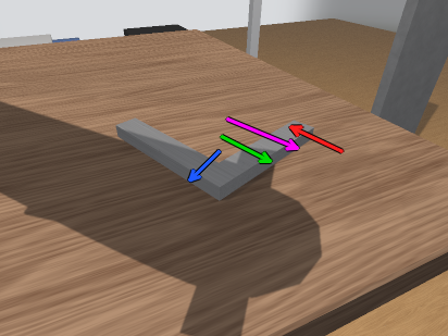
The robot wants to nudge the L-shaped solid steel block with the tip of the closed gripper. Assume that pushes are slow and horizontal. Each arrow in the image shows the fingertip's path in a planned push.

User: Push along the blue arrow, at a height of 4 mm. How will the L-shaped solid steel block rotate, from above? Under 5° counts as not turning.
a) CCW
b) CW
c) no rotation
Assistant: c
